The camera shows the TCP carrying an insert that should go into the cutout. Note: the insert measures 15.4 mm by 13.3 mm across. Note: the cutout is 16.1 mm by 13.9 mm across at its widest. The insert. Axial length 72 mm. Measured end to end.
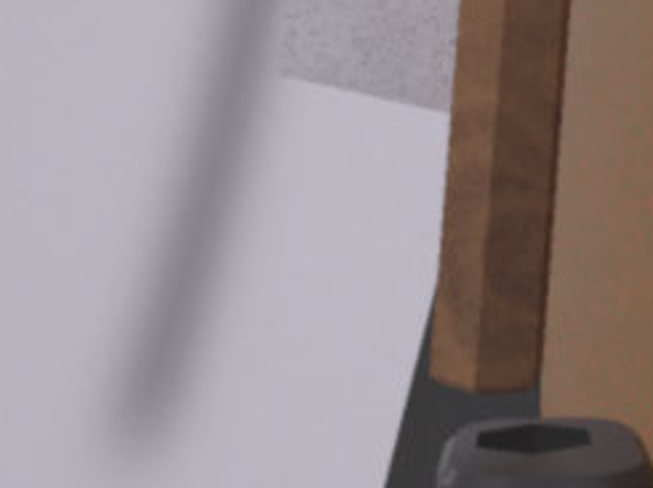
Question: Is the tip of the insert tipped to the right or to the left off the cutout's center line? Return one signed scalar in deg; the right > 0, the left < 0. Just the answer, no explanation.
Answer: -7
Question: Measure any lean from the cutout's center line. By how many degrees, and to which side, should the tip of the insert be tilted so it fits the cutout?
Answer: 7° to the right
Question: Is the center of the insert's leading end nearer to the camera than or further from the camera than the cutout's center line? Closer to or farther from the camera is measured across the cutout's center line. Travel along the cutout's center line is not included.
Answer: Further
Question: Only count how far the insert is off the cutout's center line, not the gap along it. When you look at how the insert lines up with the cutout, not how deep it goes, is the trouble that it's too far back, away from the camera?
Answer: Yes
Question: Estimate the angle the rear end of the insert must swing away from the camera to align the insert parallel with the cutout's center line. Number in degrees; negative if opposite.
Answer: 3
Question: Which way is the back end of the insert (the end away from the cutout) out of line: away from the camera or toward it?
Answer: Toward it
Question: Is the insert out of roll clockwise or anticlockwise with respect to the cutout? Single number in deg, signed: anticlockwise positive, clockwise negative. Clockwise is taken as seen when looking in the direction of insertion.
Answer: -9
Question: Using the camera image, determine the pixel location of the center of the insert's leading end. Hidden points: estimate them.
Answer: (486, 382)
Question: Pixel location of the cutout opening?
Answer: (533, 437)
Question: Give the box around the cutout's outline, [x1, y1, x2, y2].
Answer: [475, 423, 591, 453]
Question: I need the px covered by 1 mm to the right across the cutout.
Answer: 8.1
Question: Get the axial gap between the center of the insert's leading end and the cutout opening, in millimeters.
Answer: 5.9 mm
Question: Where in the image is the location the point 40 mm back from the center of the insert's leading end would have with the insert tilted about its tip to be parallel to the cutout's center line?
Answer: (474, 75)
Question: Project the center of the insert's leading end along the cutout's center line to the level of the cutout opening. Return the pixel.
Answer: (487, 428)
